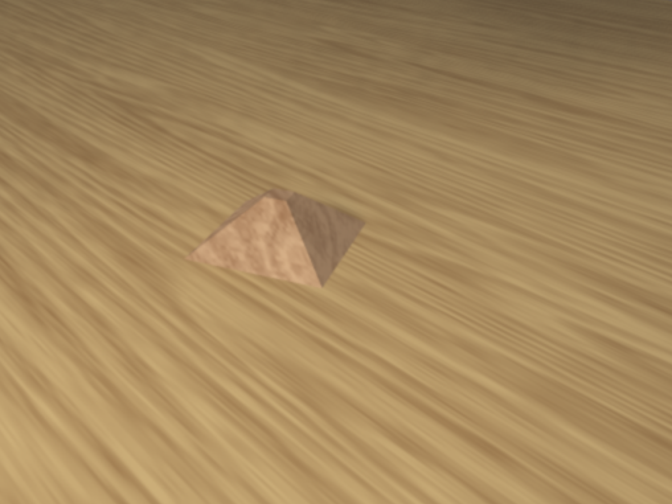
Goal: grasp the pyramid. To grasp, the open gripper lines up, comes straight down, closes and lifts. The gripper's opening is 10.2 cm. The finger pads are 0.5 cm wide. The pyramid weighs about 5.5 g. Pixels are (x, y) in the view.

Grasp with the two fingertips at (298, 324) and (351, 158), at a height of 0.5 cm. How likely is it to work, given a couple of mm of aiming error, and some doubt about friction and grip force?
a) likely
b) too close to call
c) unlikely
c
